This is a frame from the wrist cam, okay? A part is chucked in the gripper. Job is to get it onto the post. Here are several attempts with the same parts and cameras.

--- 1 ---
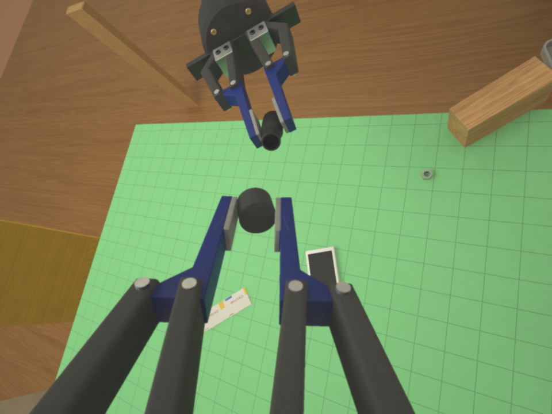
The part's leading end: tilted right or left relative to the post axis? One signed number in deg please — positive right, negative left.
-12
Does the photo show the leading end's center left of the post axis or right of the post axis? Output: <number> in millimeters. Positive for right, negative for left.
-5.3

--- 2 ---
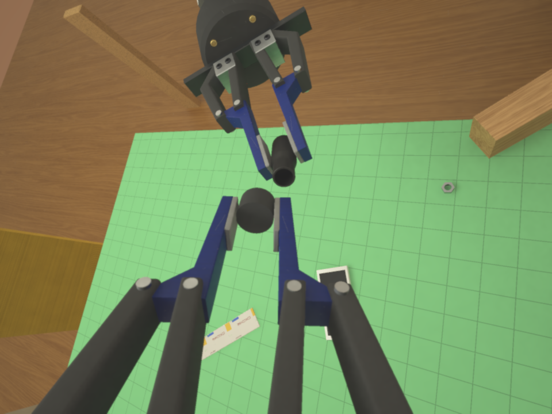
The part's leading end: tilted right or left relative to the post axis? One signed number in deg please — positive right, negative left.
+3
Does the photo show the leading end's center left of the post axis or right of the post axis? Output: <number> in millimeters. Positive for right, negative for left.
-12.6
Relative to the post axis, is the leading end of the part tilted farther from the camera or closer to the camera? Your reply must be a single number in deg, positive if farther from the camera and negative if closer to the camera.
0

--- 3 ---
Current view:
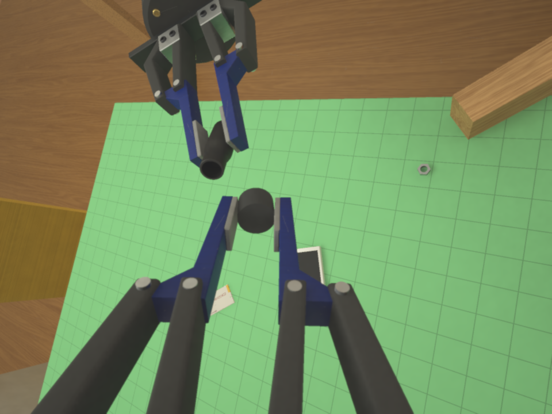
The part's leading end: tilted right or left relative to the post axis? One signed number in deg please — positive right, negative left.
-5
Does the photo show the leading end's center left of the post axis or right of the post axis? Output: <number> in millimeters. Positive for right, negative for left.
+25.4
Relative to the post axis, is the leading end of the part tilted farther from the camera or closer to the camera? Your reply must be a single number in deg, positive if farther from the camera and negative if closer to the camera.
+6

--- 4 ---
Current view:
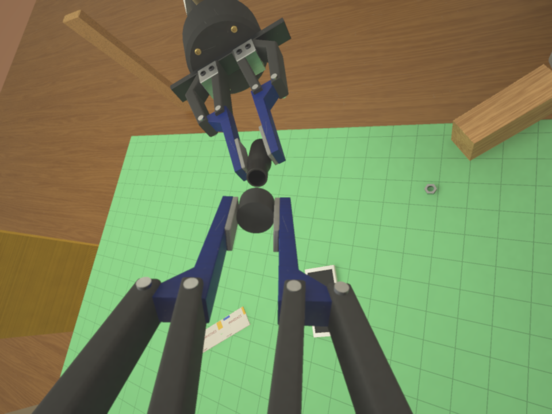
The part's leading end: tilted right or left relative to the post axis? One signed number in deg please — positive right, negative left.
0
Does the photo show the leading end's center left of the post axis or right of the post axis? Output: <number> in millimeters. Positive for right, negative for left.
+2.0
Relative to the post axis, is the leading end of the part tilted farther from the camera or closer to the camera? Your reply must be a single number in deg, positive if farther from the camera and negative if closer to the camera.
0

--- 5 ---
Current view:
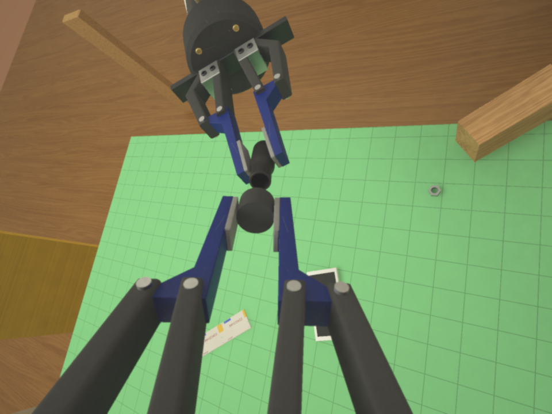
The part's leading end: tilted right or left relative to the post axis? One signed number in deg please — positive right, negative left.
0
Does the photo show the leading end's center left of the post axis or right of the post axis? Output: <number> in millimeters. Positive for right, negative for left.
0.0
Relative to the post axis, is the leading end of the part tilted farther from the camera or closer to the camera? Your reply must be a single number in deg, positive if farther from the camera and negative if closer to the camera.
0

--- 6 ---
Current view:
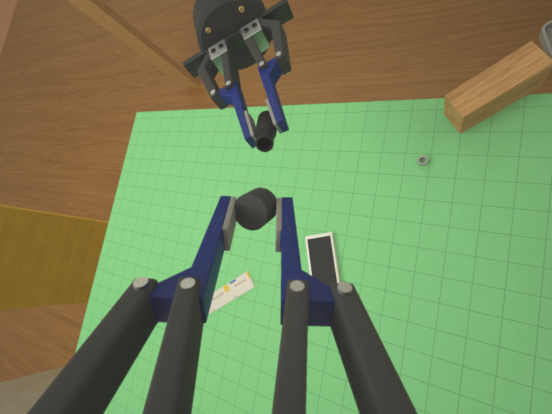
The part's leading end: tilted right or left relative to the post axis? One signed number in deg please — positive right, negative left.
+22
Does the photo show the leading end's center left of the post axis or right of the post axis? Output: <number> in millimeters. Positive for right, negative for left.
+2.4
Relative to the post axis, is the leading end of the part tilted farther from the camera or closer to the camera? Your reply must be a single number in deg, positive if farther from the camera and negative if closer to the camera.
+17
